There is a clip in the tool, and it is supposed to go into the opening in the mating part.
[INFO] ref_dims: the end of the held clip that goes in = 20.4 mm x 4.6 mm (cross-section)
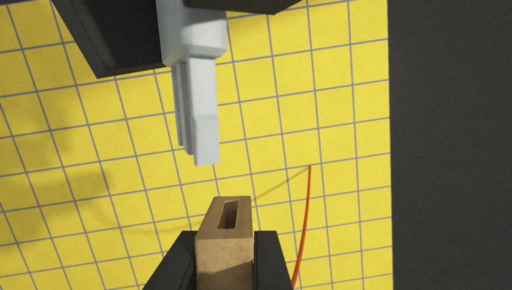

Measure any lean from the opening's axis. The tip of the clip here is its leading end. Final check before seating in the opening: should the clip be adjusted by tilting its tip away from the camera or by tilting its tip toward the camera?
It should be adjusted by tilting its tip 10° toward the camera.
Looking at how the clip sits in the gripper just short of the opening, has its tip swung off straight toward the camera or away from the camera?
Its tip has swung 10° away from the camera.
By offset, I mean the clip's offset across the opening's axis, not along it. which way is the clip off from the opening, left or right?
left
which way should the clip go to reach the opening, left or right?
right
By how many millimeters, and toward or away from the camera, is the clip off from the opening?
15.9 mm toward the camera.
